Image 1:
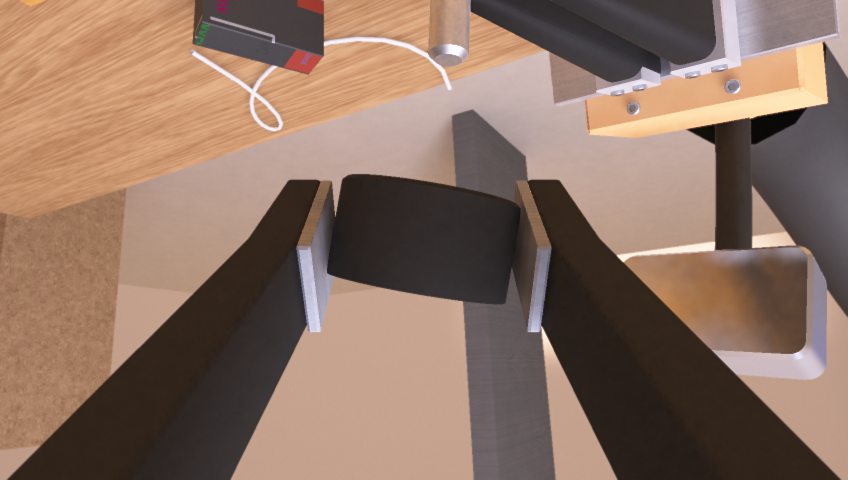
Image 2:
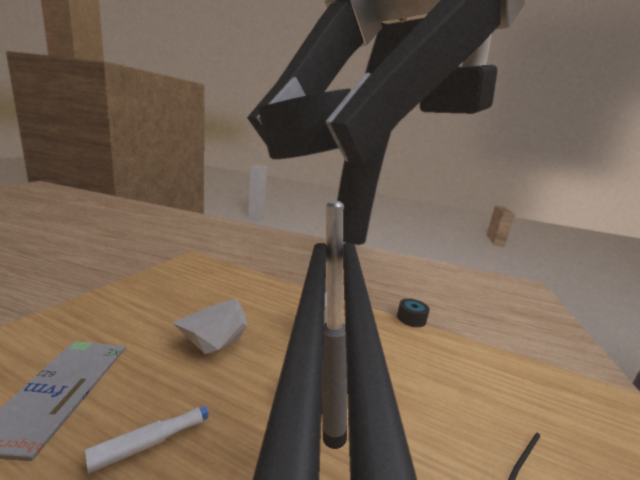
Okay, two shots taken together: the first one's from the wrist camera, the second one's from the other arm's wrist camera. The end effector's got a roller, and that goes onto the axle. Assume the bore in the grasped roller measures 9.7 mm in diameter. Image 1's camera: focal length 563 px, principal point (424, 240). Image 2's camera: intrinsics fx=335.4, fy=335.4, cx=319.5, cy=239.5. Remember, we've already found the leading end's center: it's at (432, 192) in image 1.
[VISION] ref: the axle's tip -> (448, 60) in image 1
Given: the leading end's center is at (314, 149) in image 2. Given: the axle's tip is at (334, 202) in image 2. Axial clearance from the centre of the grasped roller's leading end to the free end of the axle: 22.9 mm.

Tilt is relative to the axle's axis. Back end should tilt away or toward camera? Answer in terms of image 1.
toward
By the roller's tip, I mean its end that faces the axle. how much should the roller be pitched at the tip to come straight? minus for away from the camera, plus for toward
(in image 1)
-7°
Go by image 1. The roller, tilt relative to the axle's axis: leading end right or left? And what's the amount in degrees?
Right, 7°
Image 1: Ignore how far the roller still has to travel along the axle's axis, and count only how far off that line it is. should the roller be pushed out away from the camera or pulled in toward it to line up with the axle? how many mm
pulled in toward the camera, 10.0 mm
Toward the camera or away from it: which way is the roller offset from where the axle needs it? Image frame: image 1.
Away
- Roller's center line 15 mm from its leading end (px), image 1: (419, 266)
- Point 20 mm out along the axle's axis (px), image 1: (443, 164)
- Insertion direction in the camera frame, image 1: [0.05, -0.99, 0.14]
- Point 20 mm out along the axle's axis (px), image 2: (334, 155)
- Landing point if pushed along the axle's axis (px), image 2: (315, 205)
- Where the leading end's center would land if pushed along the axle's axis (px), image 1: (437, 82)
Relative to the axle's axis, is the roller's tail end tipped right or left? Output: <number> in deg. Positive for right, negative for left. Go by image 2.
-10
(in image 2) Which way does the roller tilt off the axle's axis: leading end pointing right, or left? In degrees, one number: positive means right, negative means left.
10
